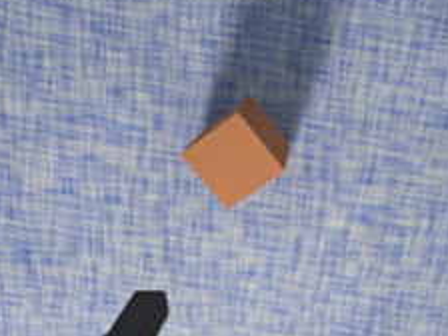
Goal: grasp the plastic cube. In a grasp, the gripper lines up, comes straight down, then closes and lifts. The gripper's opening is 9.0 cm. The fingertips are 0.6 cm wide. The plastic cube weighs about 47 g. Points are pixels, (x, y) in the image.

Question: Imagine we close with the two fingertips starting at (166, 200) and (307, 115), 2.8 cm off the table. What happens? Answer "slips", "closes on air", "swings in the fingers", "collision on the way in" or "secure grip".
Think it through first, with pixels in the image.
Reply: Way in: clear.
The fingers overlap it by 0.9 cm from their tips.
Width at the pads: 3.7 cm
Once gripped, the pads press on it head-on.
Weight: about 47 g
Center of mass: (239, 150), 0.1 cm horizontally from the middle of where it's gripped
The pads can hold that.
Answer: secure grip
